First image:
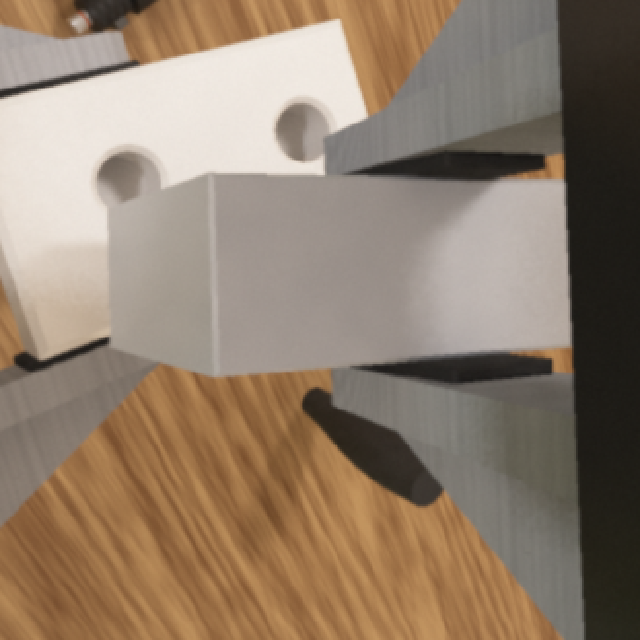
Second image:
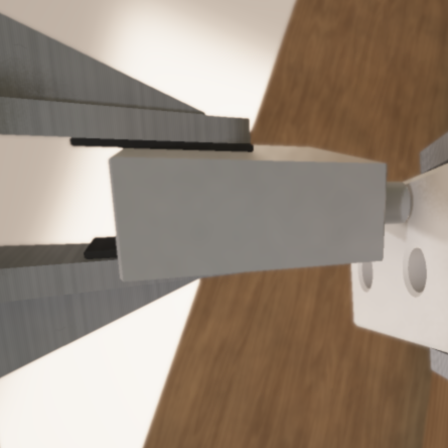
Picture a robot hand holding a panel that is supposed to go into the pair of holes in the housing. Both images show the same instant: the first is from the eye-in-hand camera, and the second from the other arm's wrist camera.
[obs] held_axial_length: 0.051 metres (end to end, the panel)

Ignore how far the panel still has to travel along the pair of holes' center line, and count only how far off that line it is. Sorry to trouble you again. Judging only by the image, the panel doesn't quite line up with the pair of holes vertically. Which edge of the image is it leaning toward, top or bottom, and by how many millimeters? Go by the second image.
Top, 18.4 mm

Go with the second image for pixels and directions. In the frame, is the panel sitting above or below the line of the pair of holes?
Above

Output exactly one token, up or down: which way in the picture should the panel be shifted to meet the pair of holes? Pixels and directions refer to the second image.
down

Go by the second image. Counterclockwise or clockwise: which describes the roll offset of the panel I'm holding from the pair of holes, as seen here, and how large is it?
Clockwise, 17°.

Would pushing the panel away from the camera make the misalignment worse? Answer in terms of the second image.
Yes

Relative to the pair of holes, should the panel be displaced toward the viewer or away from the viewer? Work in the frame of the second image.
Toward the viewer
